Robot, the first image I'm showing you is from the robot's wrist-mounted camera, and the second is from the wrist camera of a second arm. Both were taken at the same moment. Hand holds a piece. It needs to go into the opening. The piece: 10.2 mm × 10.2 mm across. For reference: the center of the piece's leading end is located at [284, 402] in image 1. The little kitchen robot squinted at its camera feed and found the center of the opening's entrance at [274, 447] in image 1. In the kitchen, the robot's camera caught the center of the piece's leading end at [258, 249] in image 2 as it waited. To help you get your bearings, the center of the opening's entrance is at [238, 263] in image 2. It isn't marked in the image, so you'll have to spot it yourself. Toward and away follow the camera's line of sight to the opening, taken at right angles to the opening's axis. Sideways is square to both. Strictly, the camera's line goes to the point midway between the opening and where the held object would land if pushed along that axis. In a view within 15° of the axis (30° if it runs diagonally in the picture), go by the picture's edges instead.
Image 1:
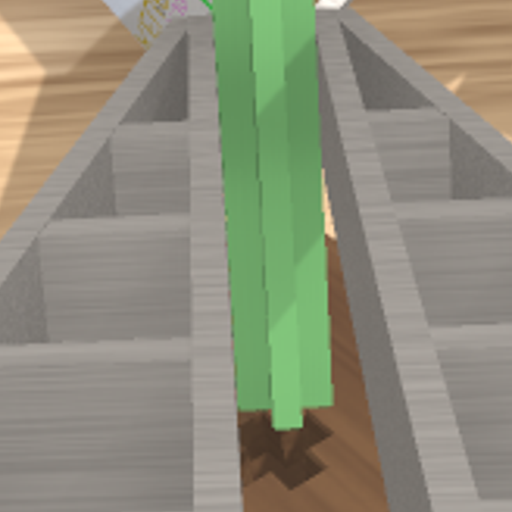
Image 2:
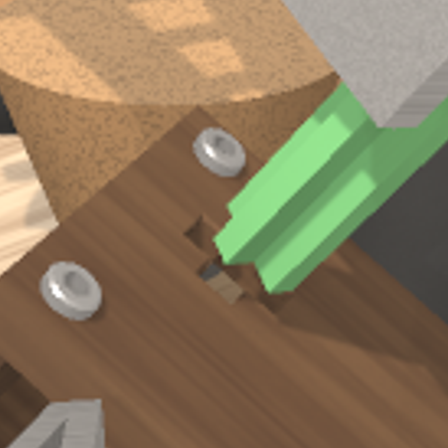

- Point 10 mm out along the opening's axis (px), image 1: [261, 374]
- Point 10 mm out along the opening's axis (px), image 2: [294, 200]
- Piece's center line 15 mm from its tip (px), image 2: [342, 163]
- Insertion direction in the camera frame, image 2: [-0.51, 0.64, 0.58]
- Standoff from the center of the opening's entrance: 4.5 mm
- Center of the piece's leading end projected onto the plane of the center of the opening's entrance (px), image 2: [233, 277]
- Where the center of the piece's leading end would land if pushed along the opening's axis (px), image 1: [290, 434]
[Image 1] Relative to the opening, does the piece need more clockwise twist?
No.
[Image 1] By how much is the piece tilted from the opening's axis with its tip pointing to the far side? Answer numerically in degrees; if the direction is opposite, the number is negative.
-6
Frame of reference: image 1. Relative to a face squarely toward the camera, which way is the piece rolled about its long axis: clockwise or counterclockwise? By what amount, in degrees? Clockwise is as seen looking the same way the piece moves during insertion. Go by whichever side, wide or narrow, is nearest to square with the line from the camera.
Counterclockwise, 3 degrees
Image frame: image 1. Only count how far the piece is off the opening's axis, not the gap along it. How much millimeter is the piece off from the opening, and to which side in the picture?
1.9 mm to the right
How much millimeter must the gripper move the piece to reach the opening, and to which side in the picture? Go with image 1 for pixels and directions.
1.9 mm to the left
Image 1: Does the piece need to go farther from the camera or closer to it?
Closer to the camera, by 1.6 mm.
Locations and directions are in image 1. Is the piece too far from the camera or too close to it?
Too far from the camera, by 1.6 mm.
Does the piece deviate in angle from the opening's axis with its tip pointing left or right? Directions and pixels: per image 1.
Left
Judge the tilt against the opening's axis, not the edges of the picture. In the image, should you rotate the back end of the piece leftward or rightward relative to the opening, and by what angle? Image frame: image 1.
Leftward, 6°
